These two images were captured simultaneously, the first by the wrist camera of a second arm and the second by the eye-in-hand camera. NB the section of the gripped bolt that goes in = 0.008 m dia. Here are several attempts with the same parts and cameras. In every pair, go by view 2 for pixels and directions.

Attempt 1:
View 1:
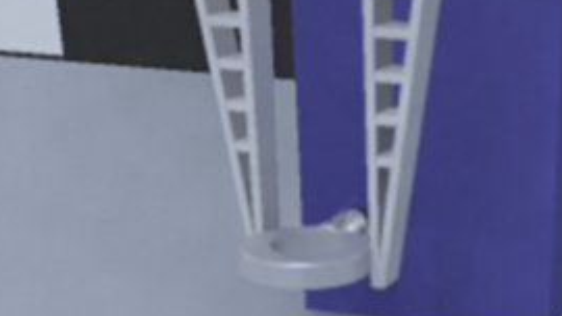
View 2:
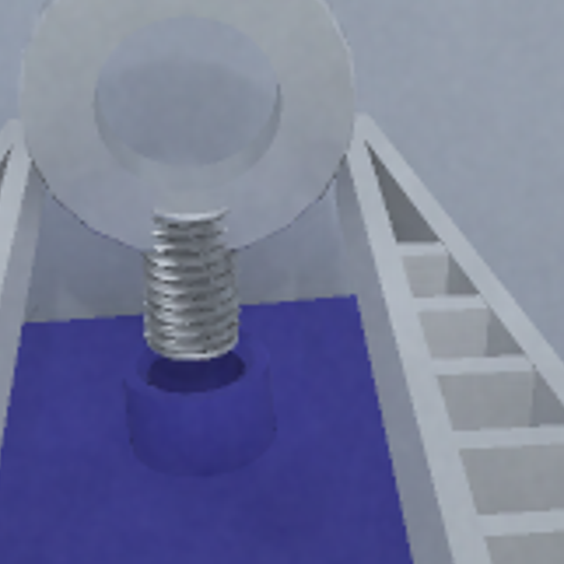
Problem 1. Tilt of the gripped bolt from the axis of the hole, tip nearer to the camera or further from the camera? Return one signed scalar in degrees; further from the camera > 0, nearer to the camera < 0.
0
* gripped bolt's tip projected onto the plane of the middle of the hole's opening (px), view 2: (195, 370)

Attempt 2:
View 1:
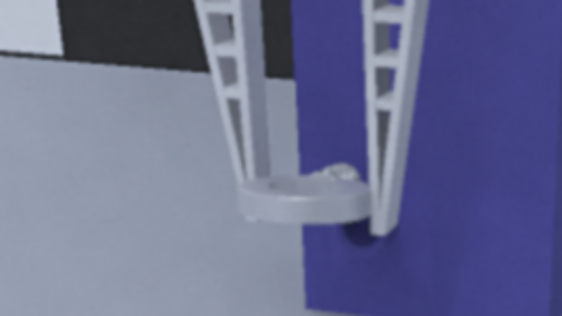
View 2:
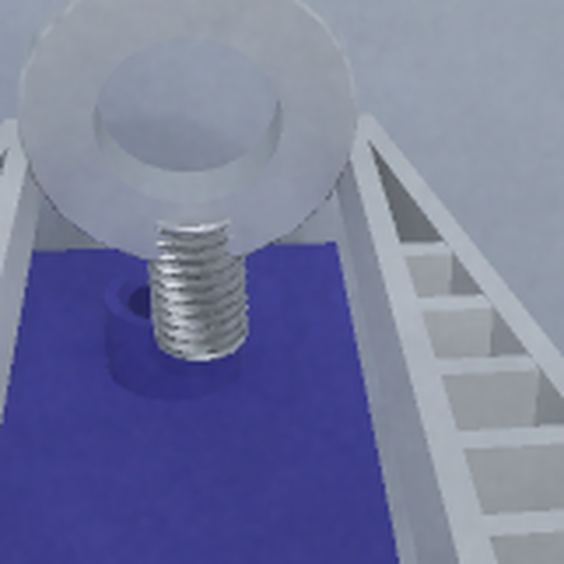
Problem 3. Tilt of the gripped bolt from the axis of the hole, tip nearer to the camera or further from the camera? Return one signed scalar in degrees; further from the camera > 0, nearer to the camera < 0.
5
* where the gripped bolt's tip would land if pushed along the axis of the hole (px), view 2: (201, 356)

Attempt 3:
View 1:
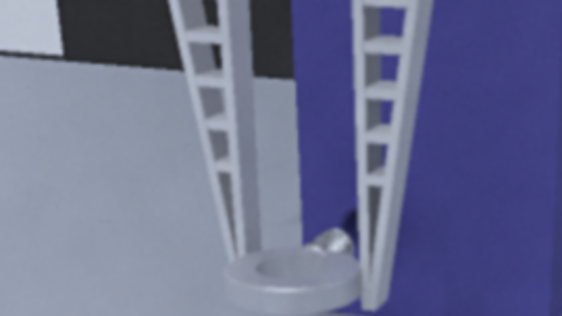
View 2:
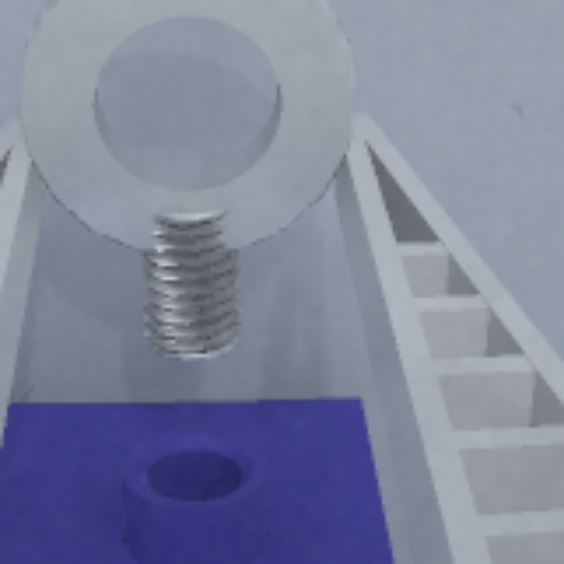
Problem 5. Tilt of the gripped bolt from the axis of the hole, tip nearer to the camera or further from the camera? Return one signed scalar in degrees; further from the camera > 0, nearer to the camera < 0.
0
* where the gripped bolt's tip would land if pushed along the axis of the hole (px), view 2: (194, 467)

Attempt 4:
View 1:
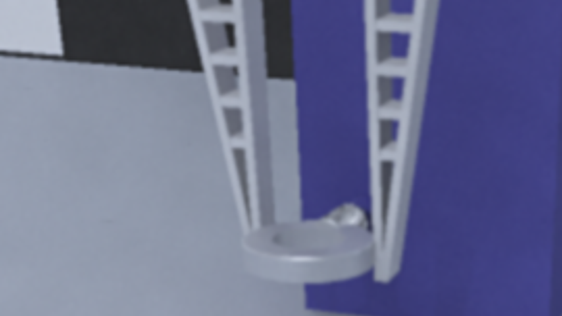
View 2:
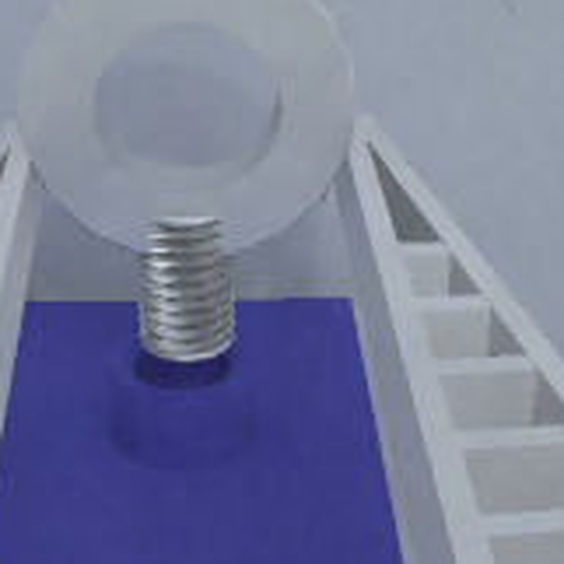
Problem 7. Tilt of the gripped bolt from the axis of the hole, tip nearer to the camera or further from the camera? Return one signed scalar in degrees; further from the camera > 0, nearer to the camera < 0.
0
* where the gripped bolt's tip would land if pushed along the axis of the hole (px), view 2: (187, 375)
